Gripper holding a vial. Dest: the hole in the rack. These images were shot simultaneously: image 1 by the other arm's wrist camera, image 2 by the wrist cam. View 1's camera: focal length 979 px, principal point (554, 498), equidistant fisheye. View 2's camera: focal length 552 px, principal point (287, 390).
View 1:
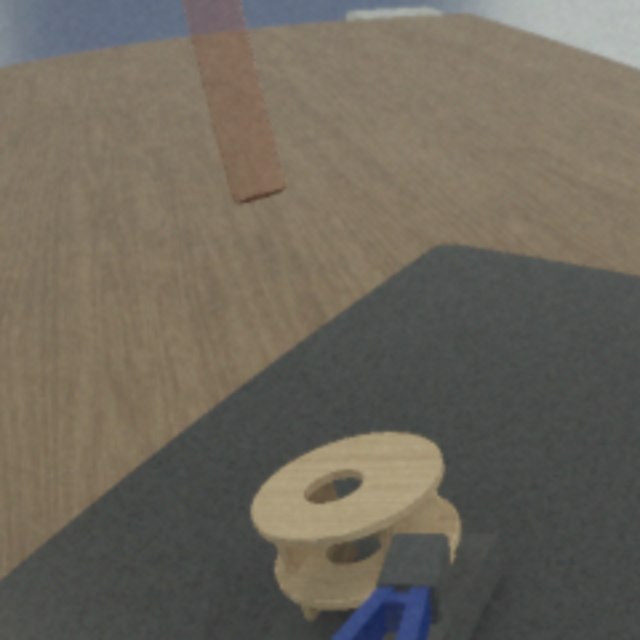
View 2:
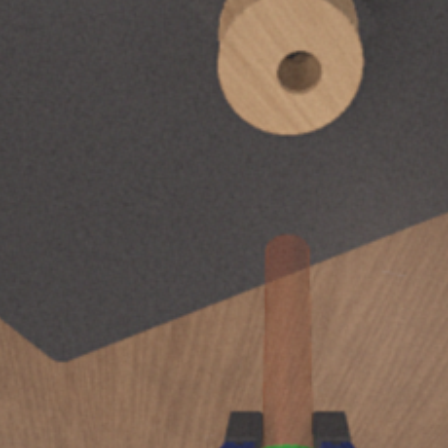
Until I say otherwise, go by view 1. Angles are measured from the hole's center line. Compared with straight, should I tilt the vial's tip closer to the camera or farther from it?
Farther from the camera.

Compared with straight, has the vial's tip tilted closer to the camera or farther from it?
Closer to the camera.

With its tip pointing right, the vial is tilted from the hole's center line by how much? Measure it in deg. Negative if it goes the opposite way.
-1

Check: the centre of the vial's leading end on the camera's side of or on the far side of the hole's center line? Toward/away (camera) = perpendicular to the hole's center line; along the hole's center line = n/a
Far side

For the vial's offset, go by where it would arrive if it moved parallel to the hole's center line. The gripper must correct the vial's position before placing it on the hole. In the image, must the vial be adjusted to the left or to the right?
To the left

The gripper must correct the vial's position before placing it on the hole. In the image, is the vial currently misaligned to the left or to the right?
To the right
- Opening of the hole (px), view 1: (333, 486)
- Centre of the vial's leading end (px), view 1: (260, 196)
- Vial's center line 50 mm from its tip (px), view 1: (217, 28)
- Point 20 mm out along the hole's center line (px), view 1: (314, 429)
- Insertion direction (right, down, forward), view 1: [0.19, 0.84, 0.51]
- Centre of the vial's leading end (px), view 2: (287, 247)
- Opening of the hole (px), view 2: (299, 73)
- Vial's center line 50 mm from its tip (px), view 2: (287, 367)
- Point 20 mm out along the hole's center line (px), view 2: (301, 103)
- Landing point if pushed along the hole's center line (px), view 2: (280, 91)
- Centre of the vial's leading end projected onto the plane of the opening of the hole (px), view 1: (345, 466)
